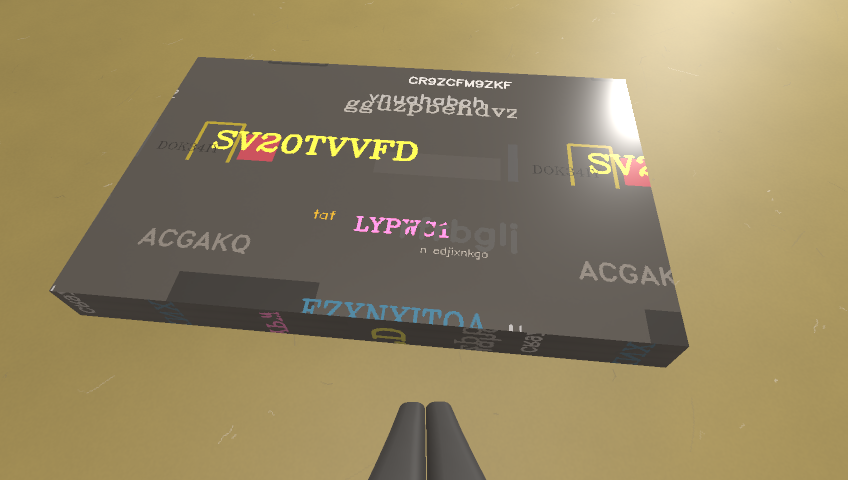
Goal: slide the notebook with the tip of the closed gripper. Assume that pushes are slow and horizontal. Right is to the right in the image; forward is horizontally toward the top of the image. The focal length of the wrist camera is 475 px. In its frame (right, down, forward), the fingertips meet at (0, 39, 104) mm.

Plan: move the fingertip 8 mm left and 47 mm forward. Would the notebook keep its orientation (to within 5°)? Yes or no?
Yes

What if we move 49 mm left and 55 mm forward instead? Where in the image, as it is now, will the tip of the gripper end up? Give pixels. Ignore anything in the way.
(253, 218)
